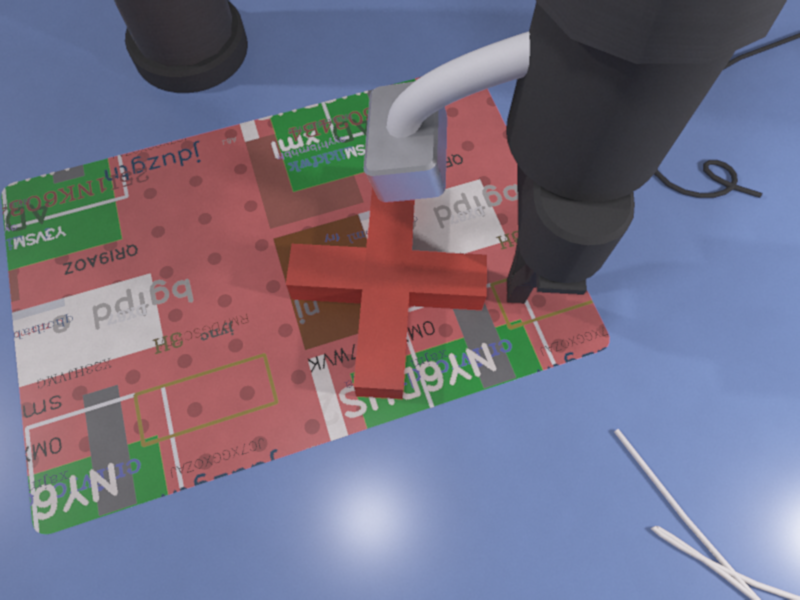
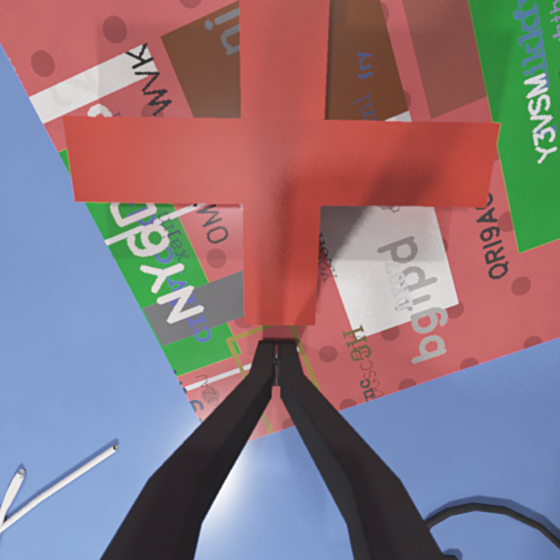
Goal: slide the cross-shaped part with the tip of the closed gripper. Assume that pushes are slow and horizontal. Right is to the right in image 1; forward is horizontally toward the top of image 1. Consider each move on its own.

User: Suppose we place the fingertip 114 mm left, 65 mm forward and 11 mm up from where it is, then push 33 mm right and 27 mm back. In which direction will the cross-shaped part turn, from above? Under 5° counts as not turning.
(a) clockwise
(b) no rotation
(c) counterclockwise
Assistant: a

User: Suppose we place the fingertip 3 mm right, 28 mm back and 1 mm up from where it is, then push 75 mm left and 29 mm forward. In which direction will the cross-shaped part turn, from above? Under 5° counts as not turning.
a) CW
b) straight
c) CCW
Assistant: c

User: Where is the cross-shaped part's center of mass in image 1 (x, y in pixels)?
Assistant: (387, 277)

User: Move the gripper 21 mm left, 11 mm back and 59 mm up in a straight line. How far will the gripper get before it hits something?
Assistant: All the way

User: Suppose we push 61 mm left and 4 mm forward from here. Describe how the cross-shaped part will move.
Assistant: It slides along with almost no turn.

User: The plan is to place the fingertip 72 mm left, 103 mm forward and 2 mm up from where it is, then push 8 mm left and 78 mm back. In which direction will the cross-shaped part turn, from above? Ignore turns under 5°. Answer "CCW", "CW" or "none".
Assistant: none
